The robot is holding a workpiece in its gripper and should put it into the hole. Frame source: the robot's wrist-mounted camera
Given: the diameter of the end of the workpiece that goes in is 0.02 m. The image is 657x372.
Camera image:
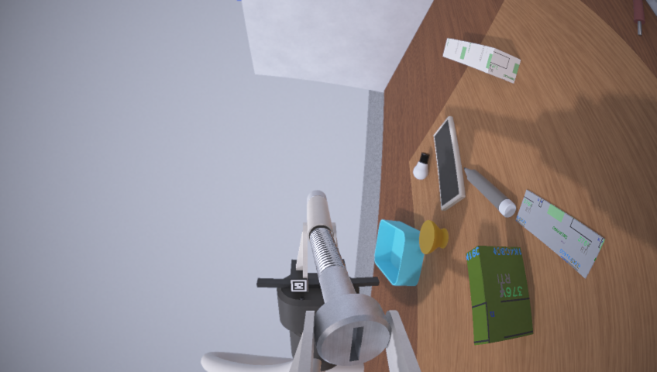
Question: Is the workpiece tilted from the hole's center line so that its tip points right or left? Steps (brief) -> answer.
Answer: Tip at (320, 237)
50 mm back along its center line: (331, 269)
If it were straight, that would be at (324, 271)
The difference has a component of 6.7 px right
At about 1.45 px/mm, that's 6.7 / 1.45 = 4.6 mm
Its back end leans asin(4.6 / 50) = 5° that way, so its tip points left
=> left
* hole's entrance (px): (320, 235)
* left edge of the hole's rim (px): (309, 236)
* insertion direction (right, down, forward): [-0.07, -0.29, 0.95]
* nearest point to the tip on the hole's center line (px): (320, 237)
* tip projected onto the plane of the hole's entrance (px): (320, 235)
